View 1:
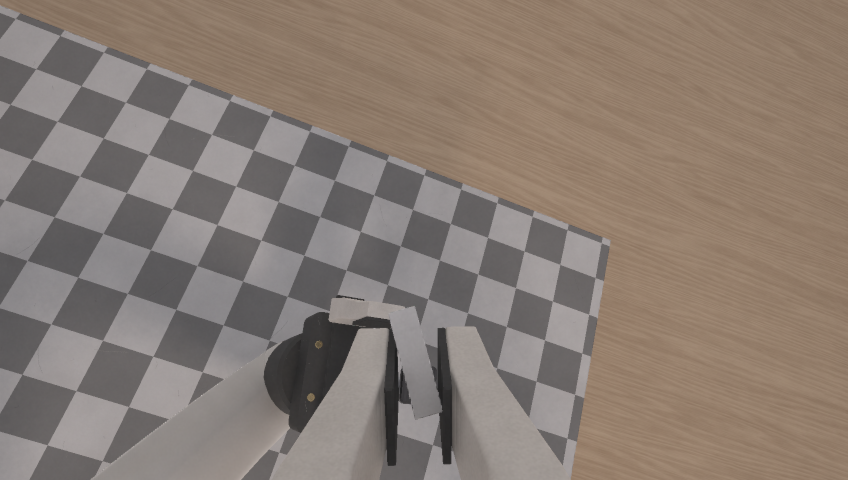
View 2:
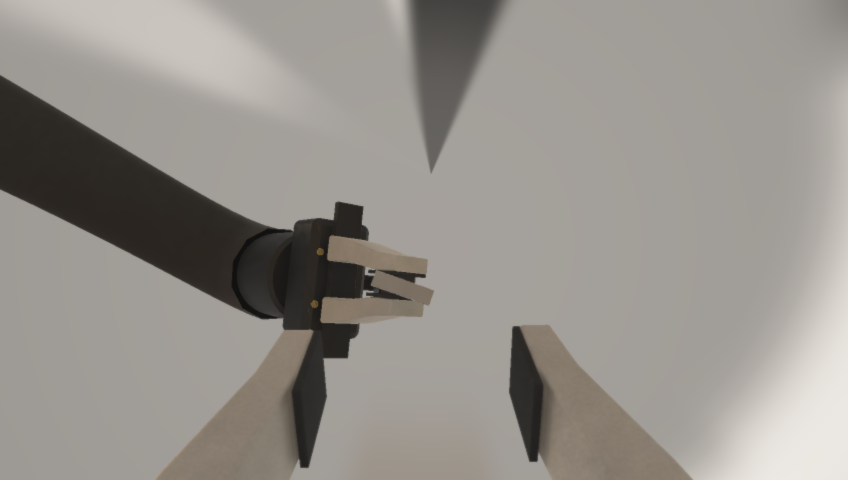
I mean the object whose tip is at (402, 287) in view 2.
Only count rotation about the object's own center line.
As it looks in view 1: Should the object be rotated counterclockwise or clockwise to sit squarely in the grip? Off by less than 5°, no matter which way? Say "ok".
Clockwise

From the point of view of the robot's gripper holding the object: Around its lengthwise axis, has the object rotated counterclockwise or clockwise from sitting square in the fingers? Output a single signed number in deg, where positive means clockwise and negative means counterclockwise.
-14

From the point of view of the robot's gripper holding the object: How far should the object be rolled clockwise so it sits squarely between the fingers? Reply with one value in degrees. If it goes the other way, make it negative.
+14
